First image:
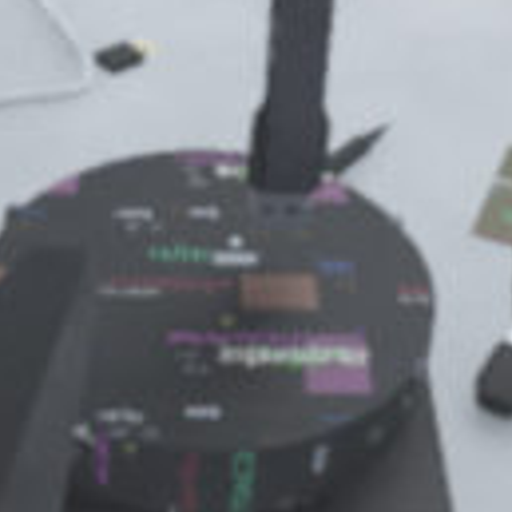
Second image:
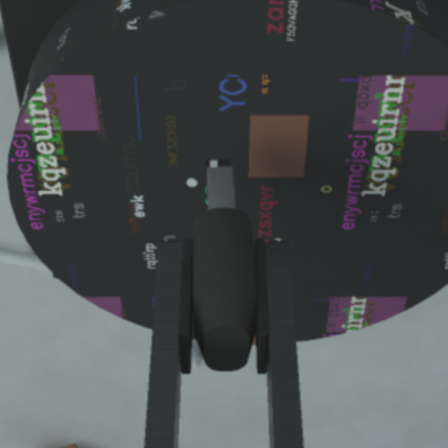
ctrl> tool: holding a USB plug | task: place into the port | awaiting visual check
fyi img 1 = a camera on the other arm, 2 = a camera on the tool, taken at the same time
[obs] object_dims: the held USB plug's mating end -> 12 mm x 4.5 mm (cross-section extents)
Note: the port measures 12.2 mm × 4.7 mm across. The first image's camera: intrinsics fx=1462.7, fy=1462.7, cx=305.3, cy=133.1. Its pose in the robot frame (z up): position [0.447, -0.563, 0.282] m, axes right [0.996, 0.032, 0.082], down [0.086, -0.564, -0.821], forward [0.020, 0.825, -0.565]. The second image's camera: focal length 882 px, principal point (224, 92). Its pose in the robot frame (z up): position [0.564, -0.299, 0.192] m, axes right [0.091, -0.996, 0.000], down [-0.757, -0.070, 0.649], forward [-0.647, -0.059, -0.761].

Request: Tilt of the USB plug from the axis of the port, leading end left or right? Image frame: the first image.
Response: Left
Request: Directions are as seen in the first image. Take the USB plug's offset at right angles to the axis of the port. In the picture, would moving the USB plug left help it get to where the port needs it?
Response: Yes
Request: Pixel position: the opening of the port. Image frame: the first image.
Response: (235, 257)
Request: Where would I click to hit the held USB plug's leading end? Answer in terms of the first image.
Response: (277, 223)
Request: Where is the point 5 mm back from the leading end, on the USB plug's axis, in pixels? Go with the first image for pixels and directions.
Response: (279, 205)
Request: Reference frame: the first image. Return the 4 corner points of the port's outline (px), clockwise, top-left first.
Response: (208, 250), (262, 251), (263, 265), (208, 263)
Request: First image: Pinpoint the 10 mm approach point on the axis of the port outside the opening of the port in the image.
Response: (238, 222)
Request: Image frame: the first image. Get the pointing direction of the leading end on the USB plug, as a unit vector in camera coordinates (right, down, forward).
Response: [-0.13, 0.80, 0.58]
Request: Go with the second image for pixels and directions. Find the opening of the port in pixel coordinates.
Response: (218, 181)
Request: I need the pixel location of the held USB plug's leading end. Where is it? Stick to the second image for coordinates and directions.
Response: (220, 190)
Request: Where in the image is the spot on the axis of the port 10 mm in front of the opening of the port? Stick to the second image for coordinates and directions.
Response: (218, 220)
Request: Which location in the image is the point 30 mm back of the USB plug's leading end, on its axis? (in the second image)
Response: (225, 328)
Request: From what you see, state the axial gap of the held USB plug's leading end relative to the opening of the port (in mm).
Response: 10 mm
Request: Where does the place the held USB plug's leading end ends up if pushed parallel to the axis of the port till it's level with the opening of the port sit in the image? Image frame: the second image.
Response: (220, 150)
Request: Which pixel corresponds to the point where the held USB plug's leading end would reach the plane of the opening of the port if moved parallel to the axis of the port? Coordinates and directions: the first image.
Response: (273, 259)
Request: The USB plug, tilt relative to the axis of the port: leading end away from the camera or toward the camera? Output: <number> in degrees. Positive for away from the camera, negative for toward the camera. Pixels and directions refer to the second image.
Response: 2
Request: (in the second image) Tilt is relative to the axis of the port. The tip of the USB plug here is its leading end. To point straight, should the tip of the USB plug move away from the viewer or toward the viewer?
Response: toward
